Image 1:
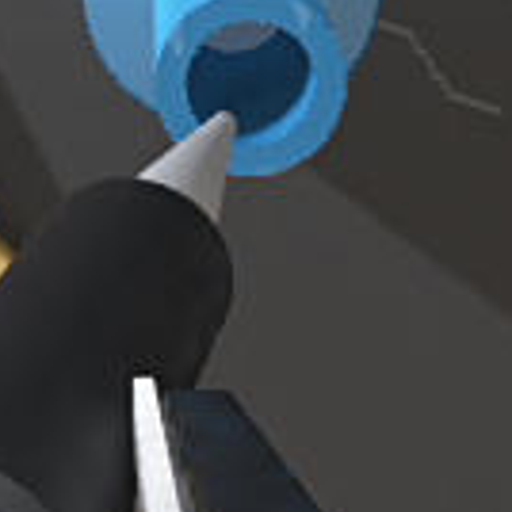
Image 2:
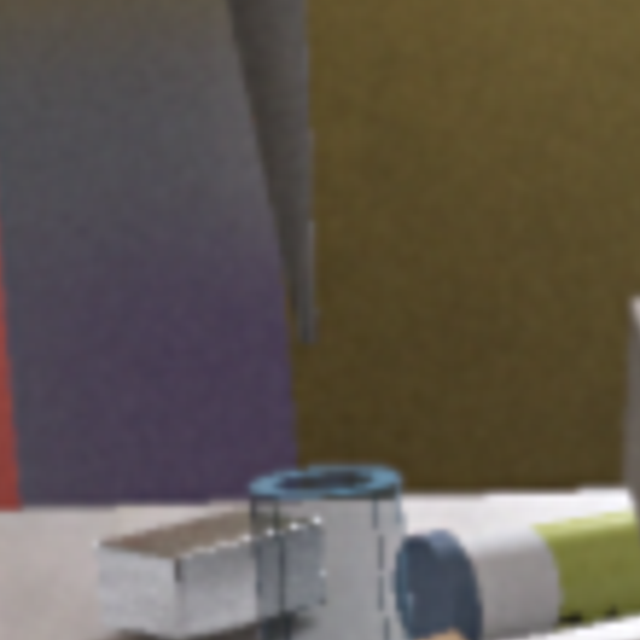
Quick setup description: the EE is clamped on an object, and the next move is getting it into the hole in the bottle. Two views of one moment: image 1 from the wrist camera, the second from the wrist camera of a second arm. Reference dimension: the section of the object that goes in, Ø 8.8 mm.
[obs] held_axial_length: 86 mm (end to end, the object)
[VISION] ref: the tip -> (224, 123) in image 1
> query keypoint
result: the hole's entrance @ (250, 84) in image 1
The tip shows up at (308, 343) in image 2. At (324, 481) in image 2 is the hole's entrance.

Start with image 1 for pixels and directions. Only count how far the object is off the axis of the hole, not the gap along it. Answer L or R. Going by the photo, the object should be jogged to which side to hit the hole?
R
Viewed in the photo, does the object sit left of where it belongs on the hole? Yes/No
Yes
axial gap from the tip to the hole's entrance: 1.40 cm
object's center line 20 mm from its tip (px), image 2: (284, 151)
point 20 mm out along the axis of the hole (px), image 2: (310, 287)
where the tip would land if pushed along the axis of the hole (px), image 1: (219, 84)
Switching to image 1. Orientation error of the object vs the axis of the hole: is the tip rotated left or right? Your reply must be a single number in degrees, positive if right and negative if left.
10
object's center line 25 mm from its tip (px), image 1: (171, 210)
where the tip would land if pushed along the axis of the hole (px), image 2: (318, 477)
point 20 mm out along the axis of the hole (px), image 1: (261, 142)
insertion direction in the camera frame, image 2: [0.07, 0.99, 0.07]
